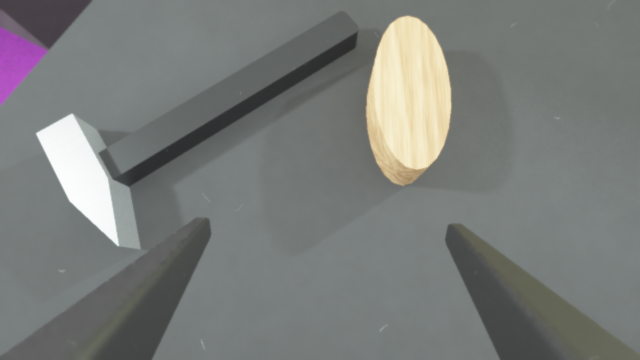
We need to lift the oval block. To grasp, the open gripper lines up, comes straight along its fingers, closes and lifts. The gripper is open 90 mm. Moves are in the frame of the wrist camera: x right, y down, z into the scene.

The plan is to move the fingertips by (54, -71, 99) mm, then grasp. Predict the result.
It's held firmly, and lifts cleanly.
